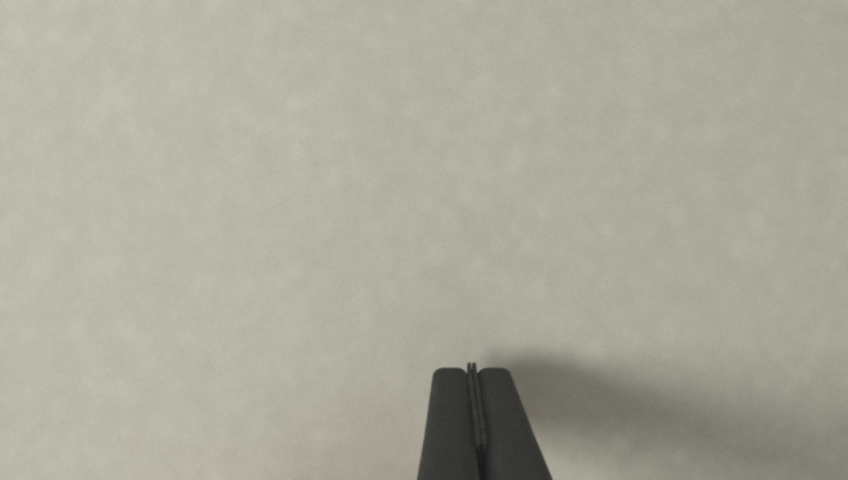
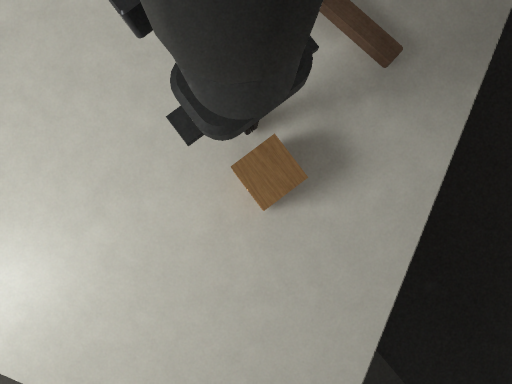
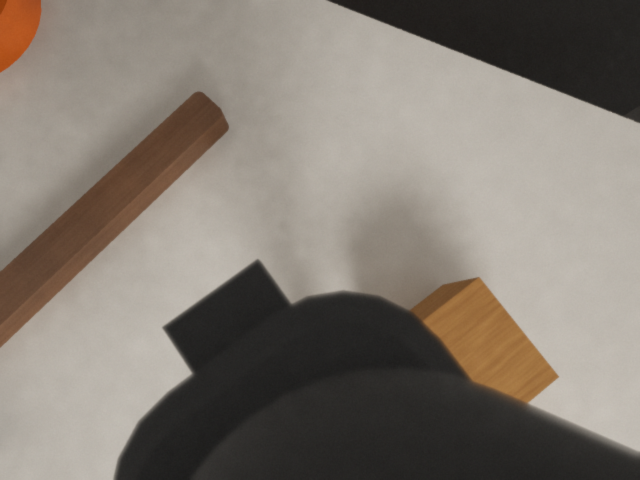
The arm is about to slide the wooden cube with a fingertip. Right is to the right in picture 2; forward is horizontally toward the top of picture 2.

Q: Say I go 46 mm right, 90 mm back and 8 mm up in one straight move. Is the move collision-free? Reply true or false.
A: false
